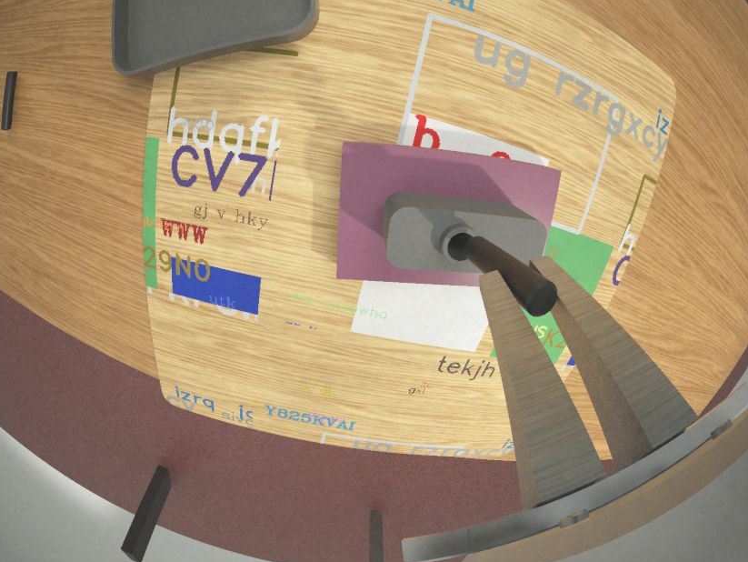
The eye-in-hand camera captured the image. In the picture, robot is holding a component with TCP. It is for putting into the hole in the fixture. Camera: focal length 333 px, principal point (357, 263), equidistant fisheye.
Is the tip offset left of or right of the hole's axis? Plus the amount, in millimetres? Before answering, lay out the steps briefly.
Tip at (475, 248), hole at (461, 247)
Gap along the axis ≈ 8.6 mm
Pushed straight in, it lands at (469, 241)
Its miss has a component of 7.0 px right
Scale that way ≈ 2.19 px/mm
Offset = 7.0 / 2.19 = 3.2 mm
=> 3.2 mm right
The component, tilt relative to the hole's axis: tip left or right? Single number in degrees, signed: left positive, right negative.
+4
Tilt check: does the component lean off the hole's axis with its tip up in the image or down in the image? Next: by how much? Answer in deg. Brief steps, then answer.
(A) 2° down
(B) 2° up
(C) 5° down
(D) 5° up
Tip at (475, 248)
50 mm back along its center line: (541, 298)
If it were straight, that would be at (528, 313)
The difference has a component of 14.2 px up in the image
At about 3.26 px/mm, that's 14.2 / 3.26 = 4.4 mm
Its tail end leans asin(4.4 / 50) = 5° that way, so its tip points down in the image
=> C
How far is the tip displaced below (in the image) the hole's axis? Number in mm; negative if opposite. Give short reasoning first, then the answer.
Tip at (475, 248), hole at (461, 247)
Gap along the axis ≈ 8.6 mm
Pushed straight in, it lands at (469, 241)
Its miss has a component of 5.8 px up in the image
Scale that way ≈ 2.22 px/mm
Offset = 5.8 / 2.22 = 2.6 mm
=> -2.6
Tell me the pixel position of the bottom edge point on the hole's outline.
(460, 260)
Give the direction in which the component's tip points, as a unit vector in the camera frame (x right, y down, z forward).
[-0.05, -0.31, 0.95]
